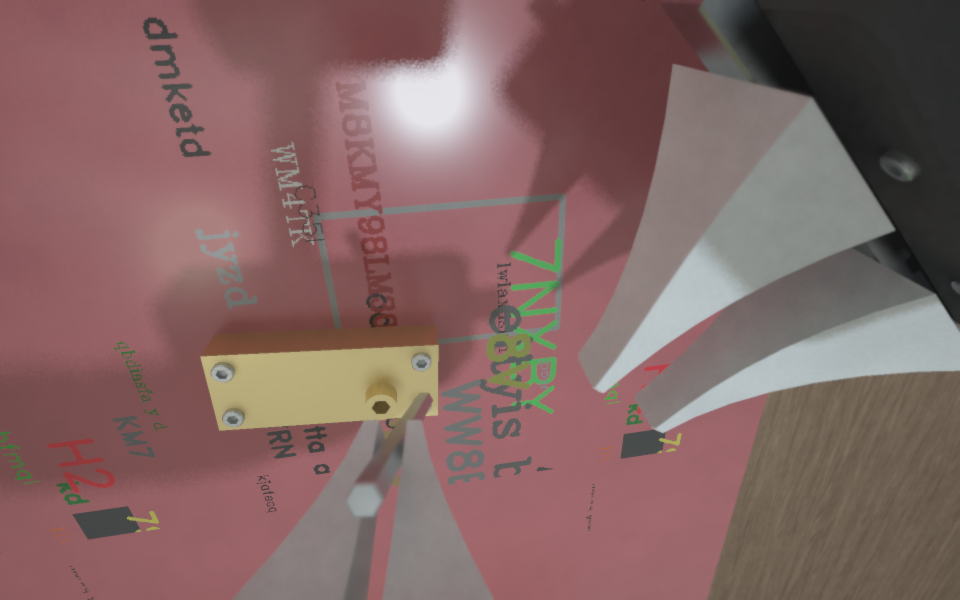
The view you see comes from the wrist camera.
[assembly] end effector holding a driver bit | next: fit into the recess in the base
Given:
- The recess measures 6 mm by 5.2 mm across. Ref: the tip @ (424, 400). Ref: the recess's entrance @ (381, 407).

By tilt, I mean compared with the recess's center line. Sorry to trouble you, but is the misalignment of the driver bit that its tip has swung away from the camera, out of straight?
Yes

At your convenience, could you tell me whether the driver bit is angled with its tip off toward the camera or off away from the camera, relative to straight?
Away

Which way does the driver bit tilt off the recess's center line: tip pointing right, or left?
Right

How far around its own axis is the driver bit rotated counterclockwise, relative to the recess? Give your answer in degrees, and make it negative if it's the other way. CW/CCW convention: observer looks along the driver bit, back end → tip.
0

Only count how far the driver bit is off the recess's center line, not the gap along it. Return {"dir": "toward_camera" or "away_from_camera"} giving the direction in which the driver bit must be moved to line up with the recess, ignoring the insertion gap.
{"dir": "away_from_camera"}

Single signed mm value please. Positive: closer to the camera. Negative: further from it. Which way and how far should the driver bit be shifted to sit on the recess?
-10

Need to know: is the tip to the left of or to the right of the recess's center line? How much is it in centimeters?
Right, 1.3 cm

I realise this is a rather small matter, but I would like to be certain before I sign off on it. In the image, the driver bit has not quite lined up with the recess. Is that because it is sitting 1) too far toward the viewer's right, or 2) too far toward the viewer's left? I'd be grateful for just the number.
1
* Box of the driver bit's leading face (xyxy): [415, 392, 432, 408]
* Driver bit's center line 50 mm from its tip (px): (397, 445)
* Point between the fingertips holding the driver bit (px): (396, 432)
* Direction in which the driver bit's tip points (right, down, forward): [0.00, 0.03, 1.00]
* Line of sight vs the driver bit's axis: 11°
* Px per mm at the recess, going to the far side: 2.5
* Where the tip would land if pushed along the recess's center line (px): (422, 380)
